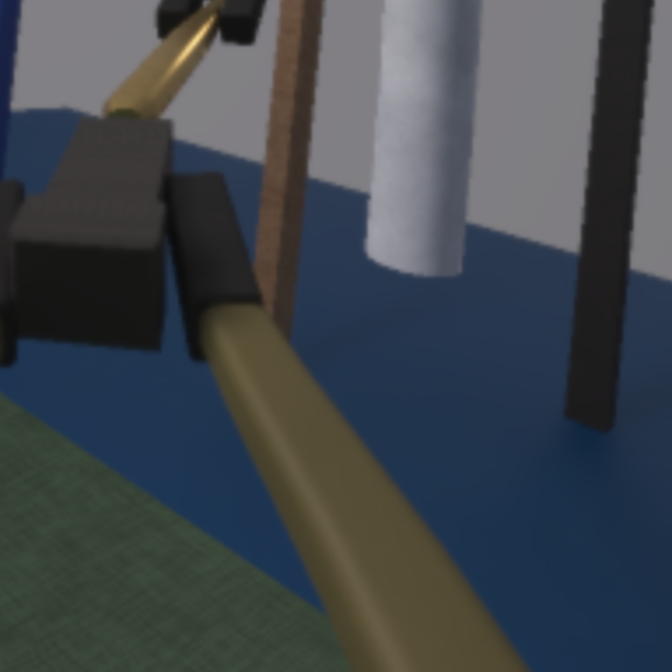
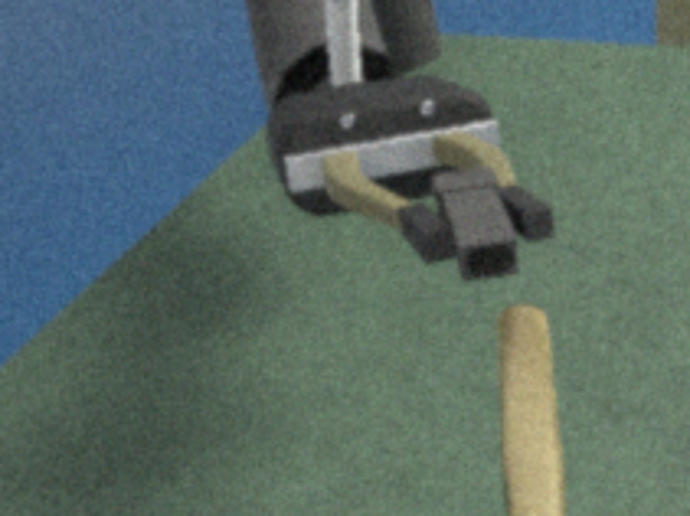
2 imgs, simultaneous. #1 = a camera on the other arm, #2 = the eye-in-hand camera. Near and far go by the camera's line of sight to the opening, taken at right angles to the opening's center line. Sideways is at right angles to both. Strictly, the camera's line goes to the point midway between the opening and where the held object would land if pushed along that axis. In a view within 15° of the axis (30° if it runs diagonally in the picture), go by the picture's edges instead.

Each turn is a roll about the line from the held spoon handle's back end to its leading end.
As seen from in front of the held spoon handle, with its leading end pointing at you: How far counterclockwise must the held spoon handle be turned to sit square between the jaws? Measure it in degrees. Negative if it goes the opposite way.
-9
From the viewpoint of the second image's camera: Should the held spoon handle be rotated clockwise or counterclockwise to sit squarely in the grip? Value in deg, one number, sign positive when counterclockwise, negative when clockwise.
9
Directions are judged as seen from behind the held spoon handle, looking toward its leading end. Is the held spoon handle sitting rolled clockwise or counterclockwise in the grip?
Clockwise
